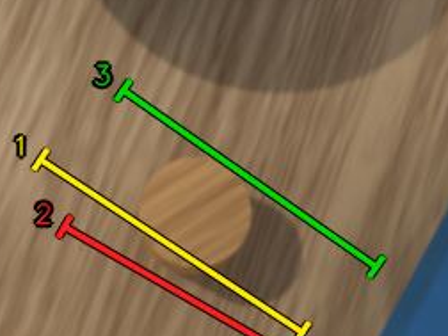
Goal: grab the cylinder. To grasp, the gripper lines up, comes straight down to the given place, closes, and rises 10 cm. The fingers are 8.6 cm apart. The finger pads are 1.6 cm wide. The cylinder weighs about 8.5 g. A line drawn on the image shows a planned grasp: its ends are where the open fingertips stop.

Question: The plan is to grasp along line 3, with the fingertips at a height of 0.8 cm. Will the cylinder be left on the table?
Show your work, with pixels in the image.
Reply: Open fingertips: (123, 90) and (376, 266)
Way in: clear.
The fingers overlap it by 1.3 cm from their tips.
They only catch its edge, so the first finger pushes it aside.
Answer: Yes.
